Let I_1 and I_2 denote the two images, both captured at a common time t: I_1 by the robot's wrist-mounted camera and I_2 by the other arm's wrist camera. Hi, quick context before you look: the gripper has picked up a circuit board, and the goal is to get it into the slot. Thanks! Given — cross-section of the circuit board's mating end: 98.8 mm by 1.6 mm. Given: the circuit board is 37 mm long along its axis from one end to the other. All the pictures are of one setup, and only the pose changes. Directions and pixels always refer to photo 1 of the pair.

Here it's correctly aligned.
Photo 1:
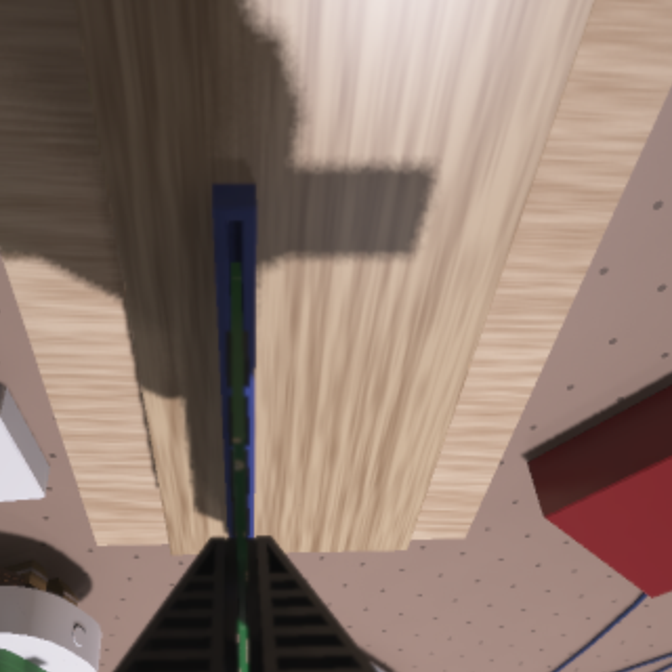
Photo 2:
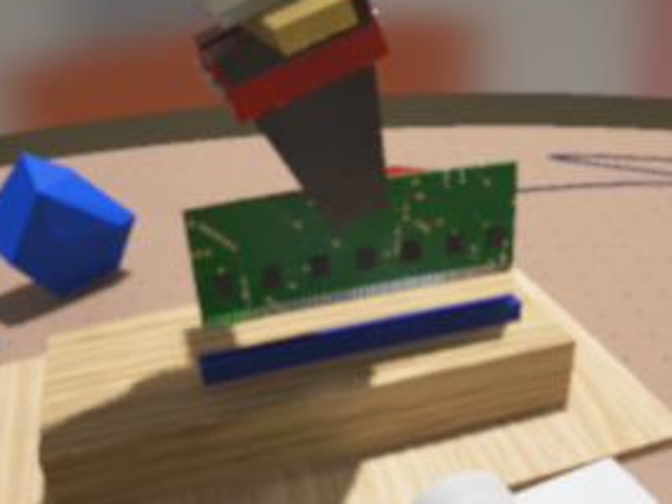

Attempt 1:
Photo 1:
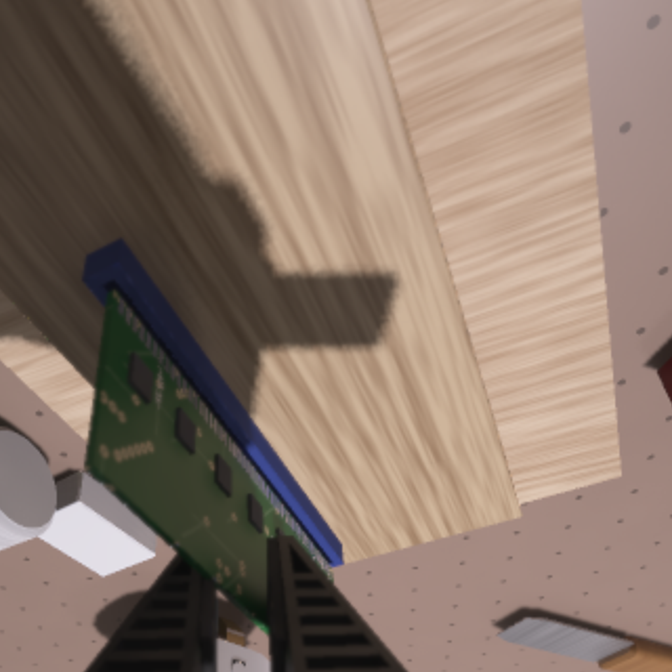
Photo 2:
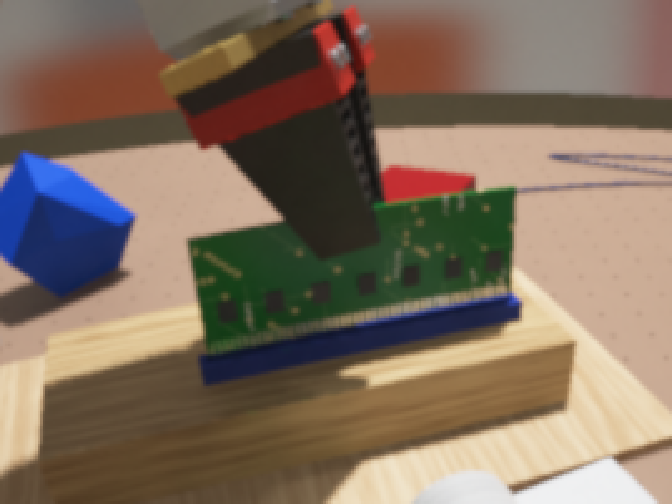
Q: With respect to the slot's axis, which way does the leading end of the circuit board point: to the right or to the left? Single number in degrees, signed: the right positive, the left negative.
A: 0

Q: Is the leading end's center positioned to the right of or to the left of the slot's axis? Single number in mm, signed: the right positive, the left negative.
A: 0.3

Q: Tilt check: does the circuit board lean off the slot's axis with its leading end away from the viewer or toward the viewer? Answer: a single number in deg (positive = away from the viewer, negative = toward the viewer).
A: 0
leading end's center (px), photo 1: (247,463)
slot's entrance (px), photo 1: (245,458)
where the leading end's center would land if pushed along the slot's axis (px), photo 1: (246,458)

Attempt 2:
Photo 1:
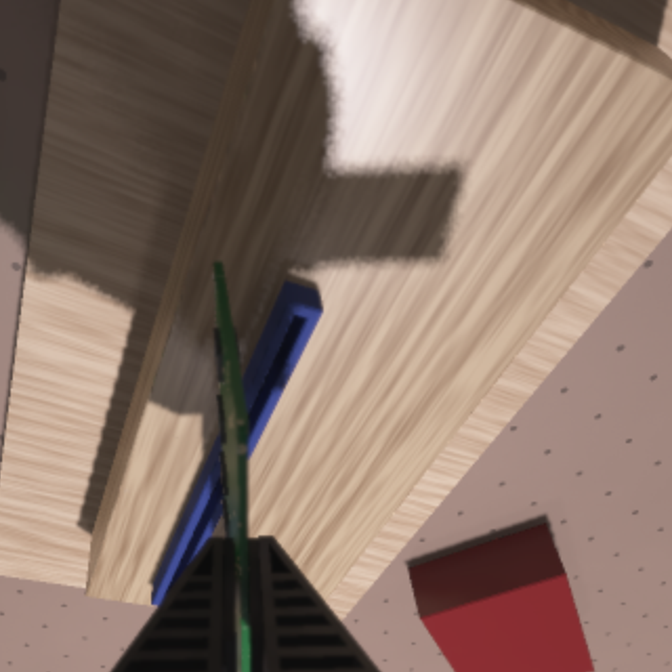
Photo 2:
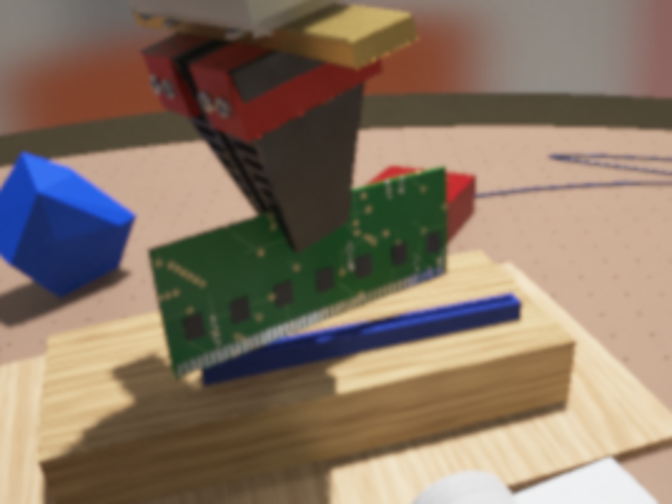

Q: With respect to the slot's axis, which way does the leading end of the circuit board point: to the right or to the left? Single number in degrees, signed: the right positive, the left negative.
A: -3

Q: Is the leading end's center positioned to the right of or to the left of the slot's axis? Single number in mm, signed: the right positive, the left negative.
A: 1.9

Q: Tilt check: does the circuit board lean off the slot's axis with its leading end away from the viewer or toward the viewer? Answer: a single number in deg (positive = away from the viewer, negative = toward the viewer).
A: -2
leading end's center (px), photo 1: (226,469)
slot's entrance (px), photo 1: (218,490)
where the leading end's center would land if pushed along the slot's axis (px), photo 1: (225,448)

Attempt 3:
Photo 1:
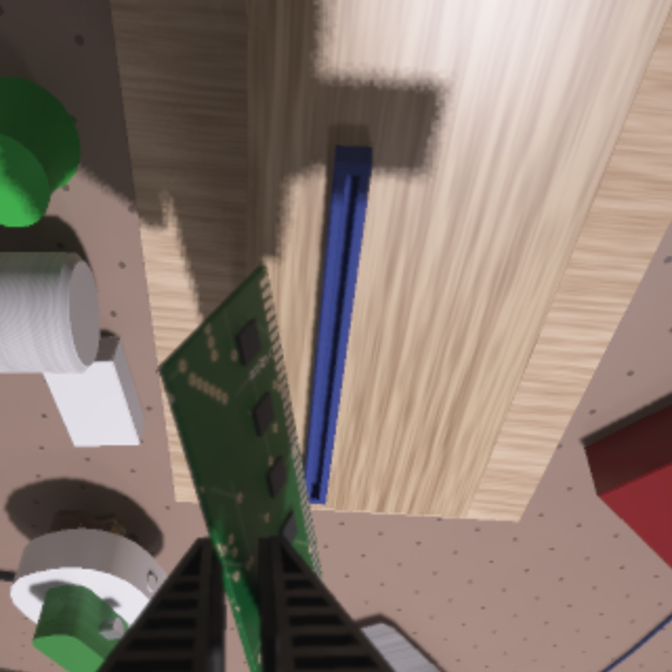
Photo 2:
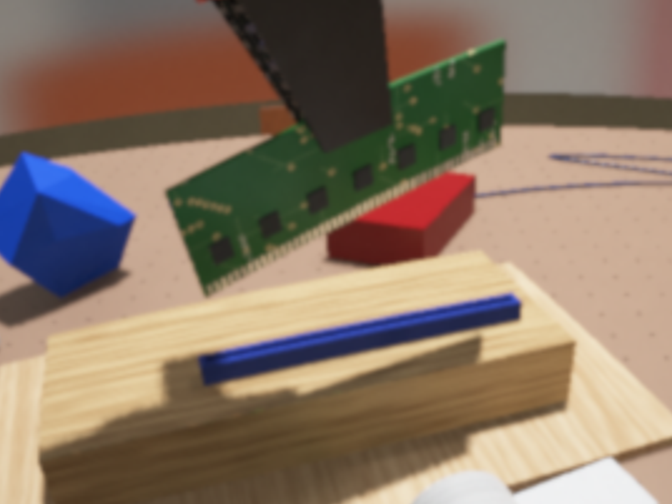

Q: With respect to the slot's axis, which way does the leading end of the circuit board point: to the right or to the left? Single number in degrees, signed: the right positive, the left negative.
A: 19

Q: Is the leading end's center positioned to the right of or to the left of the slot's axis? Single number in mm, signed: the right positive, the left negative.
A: -5.1

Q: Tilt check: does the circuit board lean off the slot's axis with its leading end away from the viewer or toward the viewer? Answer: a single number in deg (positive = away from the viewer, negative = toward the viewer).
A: 10
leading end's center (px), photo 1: (304,490)
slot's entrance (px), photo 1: (329,374)
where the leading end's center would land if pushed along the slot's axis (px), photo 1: (309,370)

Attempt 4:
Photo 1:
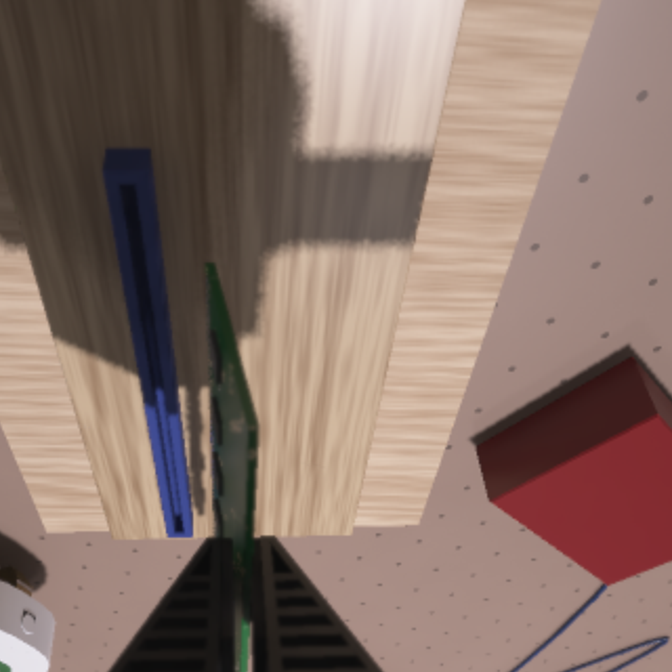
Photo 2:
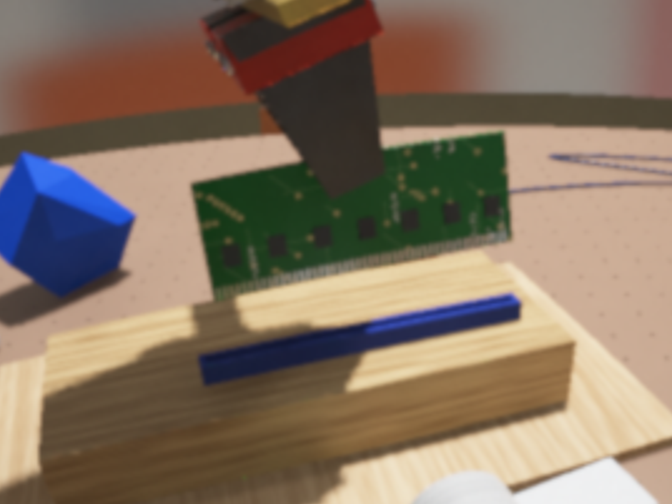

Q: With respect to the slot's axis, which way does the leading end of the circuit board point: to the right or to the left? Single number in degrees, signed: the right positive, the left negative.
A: -9

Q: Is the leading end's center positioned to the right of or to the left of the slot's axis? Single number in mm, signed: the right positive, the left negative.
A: 12.3

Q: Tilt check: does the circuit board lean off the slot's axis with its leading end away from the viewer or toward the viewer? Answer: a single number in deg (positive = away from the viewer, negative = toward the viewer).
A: 3
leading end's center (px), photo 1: (214,468)
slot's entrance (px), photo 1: (160,406)
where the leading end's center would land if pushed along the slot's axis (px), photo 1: (215,422)

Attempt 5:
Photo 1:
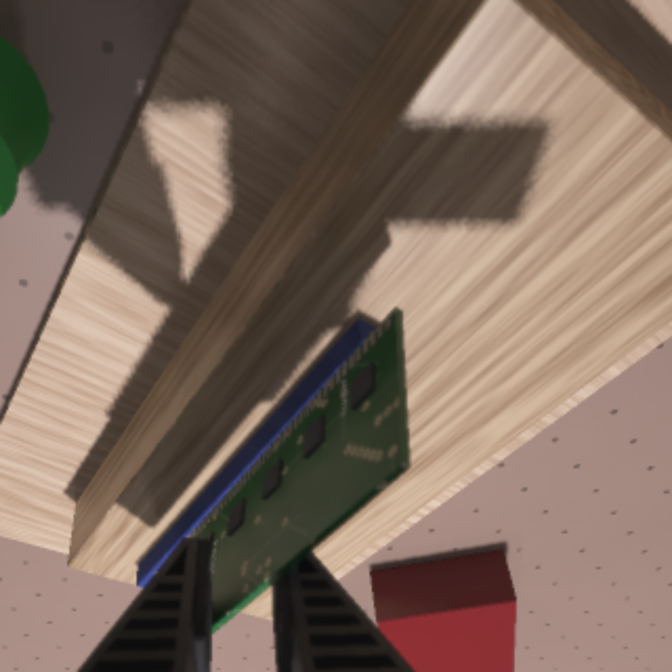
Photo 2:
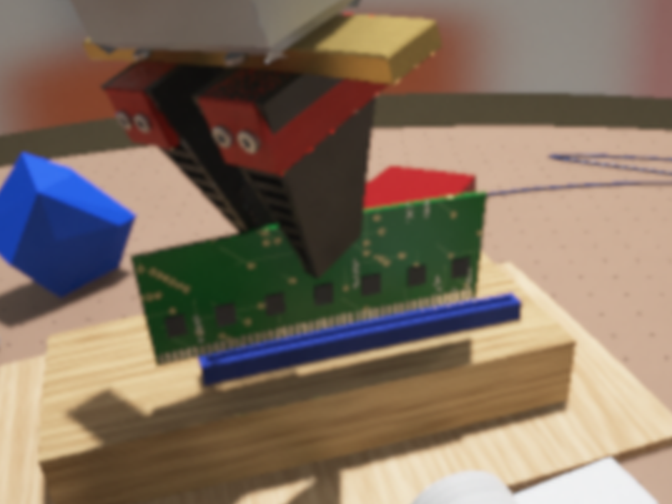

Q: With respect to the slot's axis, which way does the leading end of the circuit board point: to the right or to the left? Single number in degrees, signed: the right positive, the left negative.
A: 7

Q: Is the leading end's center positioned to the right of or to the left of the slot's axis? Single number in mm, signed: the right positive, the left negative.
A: 3.0

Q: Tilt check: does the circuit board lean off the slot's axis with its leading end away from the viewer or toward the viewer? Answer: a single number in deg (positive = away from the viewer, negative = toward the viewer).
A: 5
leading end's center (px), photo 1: (250,471)
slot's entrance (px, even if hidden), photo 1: (237,495)
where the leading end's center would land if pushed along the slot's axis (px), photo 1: (249,451)
